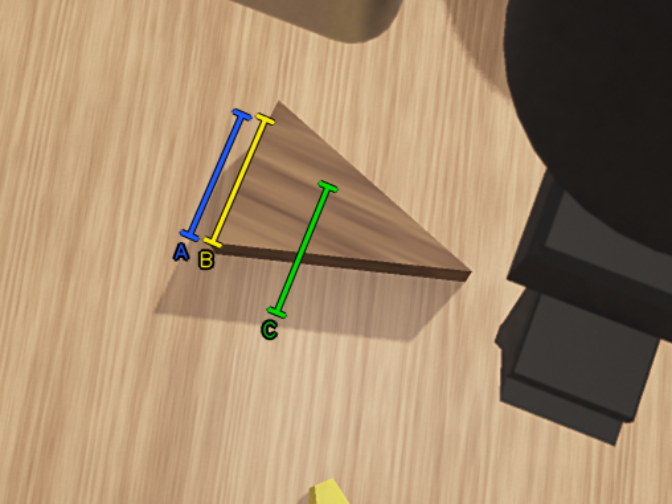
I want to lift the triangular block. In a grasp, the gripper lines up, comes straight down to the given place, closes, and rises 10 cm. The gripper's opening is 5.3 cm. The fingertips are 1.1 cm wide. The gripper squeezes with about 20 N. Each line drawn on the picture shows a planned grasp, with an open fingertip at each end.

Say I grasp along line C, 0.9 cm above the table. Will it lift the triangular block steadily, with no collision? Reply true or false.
false
